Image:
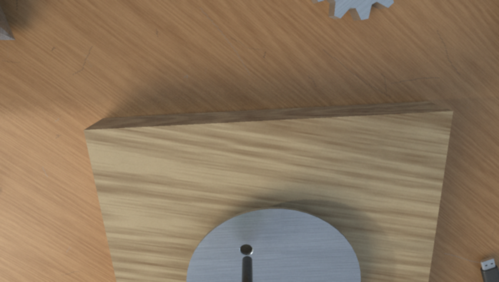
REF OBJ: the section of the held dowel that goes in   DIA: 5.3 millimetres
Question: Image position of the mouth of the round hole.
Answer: (246,250)
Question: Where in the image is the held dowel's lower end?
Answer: (247,260)
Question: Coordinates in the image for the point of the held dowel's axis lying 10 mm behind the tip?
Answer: (247,273)
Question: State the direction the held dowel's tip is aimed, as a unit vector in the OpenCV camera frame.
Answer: [0.00, -0.32, 0.95]
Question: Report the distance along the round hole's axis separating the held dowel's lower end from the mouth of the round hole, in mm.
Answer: 9
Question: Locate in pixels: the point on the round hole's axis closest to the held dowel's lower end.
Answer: (246,261)
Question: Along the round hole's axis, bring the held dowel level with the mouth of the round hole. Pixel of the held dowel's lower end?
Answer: (247,249)
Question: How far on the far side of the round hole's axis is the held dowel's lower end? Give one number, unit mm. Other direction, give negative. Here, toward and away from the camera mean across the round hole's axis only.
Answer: -1
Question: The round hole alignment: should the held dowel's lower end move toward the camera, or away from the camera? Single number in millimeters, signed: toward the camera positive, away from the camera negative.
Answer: -1
